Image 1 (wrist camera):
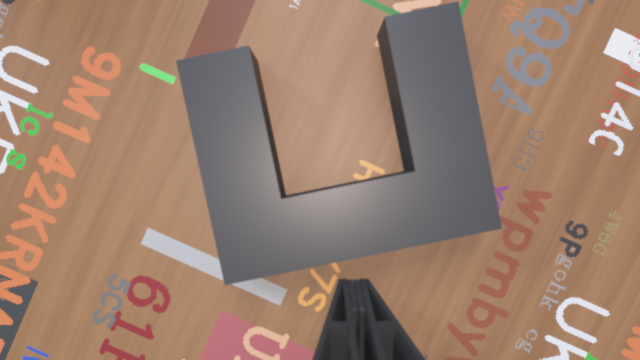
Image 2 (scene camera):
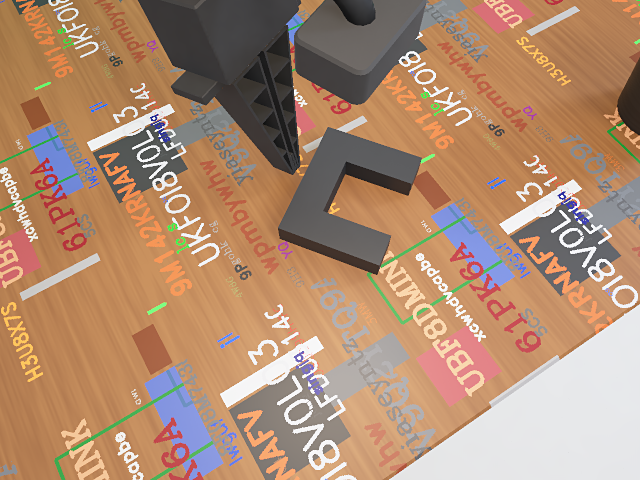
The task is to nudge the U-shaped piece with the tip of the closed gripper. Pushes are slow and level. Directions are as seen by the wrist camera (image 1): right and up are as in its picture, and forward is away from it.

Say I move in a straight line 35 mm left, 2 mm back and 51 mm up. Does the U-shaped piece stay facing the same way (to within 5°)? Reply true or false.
false
